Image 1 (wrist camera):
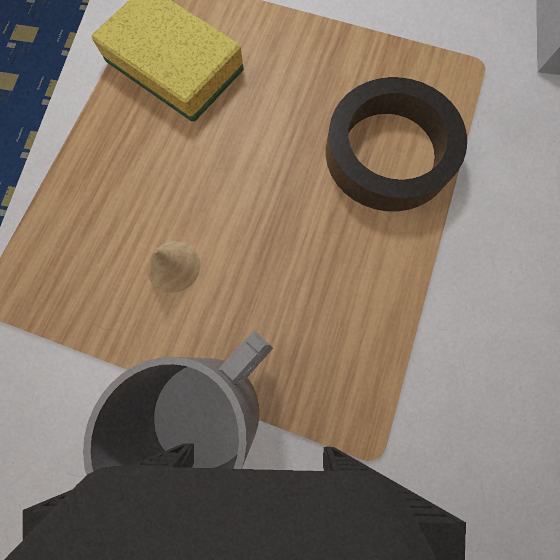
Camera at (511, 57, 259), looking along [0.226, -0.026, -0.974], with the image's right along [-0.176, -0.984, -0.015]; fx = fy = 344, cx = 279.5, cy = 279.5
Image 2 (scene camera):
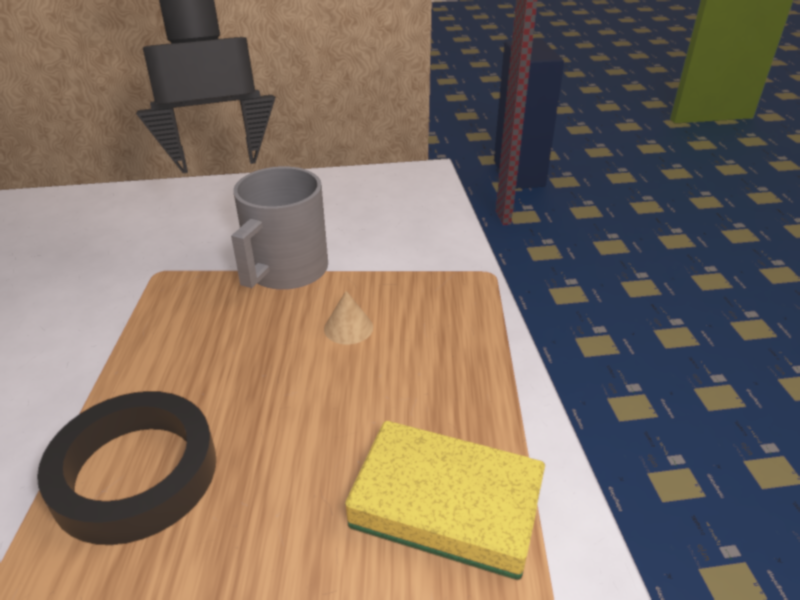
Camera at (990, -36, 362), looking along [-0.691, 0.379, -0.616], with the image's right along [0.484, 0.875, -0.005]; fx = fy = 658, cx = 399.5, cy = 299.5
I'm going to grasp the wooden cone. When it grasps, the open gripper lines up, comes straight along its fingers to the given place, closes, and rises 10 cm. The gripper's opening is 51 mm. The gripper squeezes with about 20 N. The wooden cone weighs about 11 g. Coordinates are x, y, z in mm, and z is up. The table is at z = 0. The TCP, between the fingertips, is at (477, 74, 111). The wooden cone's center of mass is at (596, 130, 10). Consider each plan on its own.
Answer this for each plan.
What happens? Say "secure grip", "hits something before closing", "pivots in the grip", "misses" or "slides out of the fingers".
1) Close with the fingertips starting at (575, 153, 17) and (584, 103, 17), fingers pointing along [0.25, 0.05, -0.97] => misses
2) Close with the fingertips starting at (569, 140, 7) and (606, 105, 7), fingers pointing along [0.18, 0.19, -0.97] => slides out of the fingers
